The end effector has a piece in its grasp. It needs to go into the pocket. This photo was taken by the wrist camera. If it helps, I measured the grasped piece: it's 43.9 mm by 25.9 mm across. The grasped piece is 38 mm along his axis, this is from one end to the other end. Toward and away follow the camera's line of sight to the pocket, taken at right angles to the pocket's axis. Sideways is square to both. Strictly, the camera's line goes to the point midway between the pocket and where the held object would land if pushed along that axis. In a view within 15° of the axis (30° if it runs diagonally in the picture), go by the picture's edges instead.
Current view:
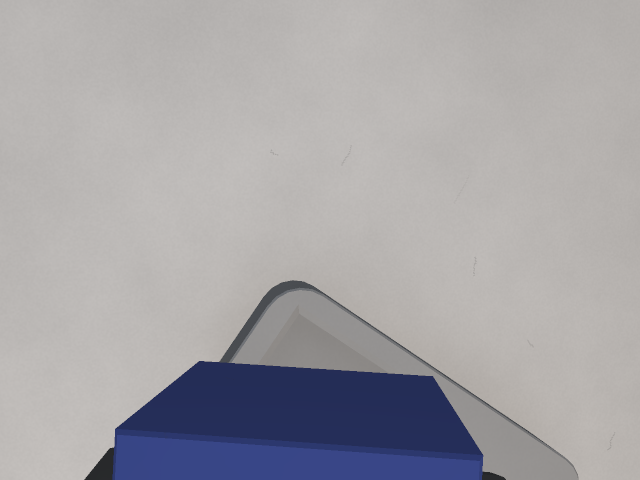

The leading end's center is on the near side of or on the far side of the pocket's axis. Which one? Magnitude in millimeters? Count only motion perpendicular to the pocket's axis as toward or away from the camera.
Near side, 14 mm

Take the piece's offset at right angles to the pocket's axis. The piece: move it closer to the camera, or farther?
Farther

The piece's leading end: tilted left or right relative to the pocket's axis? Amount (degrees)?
Right, 10 deg

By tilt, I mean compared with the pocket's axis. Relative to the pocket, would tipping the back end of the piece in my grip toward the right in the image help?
Yes

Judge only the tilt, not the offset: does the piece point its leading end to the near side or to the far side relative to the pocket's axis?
Far side

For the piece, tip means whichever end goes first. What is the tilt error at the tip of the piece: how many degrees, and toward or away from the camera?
7° away from the camera

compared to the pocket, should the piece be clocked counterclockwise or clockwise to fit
clockwise

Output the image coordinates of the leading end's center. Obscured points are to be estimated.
(311, 436)

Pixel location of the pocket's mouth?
(341, 407)

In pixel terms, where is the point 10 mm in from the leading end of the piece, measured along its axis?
(307, 458)

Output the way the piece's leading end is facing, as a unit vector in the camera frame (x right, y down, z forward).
[0.04, 0.00, 1.00]

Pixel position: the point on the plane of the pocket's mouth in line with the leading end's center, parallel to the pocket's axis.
(290, 375)

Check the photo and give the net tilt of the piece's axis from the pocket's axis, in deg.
12 deg
